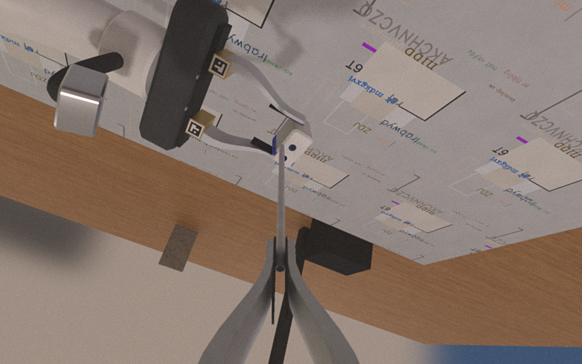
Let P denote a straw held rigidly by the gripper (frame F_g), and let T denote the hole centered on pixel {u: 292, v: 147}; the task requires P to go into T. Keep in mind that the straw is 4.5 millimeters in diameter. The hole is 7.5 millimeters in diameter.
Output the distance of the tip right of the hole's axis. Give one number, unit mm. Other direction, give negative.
-10
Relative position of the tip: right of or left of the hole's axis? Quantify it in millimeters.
10 mm left
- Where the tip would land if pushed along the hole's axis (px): [281, 136]
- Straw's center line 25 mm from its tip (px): [281, 157]
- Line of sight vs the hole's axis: 31 deg
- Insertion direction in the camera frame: [-0.02, -0.60, 0.80]
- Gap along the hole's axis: 17 mm
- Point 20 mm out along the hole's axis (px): [293, 159]
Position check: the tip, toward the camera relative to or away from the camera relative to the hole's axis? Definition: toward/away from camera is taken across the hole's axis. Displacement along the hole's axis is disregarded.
Toward
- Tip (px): [281, 146]
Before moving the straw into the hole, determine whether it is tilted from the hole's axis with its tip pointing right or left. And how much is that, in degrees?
0 deg
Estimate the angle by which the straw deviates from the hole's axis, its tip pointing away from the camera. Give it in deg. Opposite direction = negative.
10
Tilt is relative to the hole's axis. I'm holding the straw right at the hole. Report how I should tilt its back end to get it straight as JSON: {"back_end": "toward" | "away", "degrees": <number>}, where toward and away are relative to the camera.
{"back_end": "away", "degrees": 10}
